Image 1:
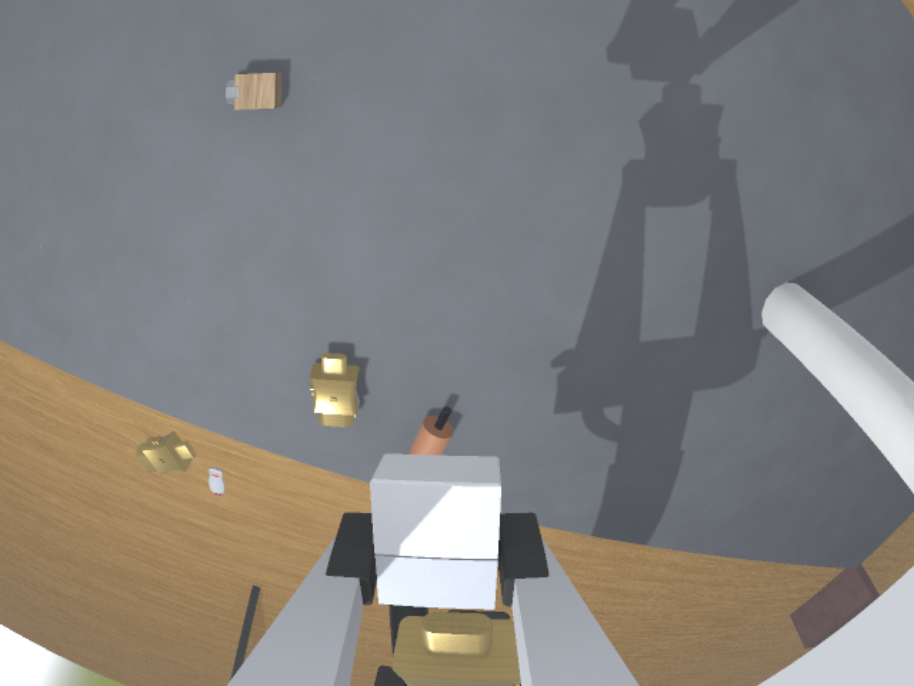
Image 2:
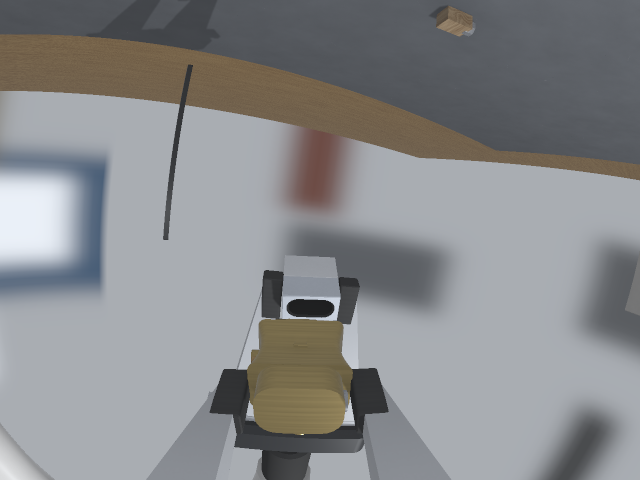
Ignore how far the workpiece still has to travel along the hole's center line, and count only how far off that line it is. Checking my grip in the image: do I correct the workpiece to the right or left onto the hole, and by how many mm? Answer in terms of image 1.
Left, 5 mm

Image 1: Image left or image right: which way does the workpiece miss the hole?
Image right

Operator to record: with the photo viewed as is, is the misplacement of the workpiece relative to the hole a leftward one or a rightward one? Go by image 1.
Rightward

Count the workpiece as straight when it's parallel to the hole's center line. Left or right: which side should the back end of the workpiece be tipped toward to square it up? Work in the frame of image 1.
Left

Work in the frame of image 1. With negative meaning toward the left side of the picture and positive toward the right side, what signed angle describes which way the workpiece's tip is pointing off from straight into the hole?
-3°

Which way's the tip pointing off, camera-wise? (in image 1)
Toward the camera.

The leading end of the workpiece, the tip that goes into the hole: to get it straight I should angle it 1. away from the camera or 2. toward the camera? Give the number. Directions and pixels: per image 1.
1
